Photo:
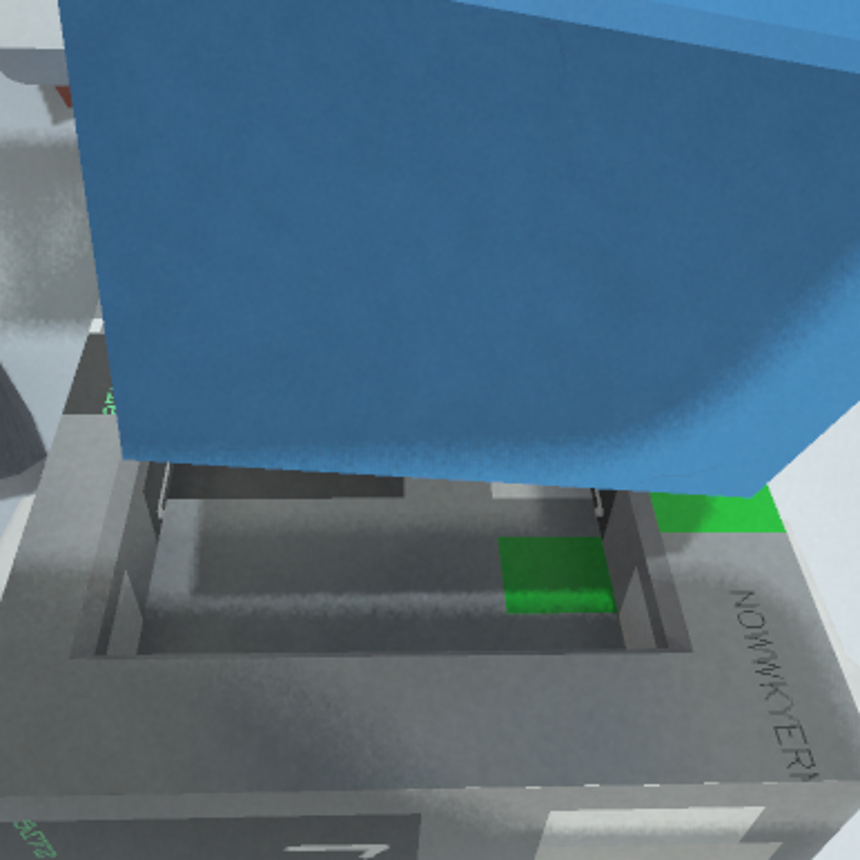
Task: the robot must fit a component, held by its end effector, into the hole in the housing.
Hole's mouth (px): (383, 442)
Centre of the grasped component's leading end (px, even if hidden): (437, 243)
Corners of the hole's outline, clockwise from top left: (172, 300), (584, 303), (673, 638), (90, 645)
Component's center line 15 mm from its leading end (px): (507, 24)
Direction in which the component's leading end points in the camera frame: [-0.21, 0.43, 0.88]
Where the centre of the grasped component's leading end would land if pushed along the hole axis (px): (426, 446)
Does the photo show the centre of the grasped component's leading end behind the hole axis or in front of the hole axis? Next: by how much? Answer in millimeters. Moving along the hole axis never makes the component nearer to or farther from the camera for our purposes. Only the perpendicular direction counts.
0 mm
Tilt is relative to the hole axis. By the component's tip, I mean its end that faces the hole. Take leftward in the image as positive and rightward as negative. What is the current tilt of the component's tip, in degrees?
11°
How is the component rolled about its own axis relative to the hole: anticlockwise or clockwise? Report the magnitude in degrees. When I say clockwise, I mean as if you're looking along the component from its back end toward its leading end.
Anticlockwise, 3°
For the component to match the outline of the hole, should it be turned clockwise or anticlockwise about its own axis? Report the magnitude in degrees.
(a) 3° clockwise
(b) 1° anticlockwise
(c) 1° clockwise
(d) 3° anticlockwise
a
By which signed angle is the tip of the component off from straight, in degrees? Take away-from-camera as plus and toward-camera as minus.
+14°
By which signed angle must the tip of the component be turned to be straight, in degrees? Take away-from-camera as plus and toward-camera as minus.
-14°
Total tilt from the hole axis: 18°
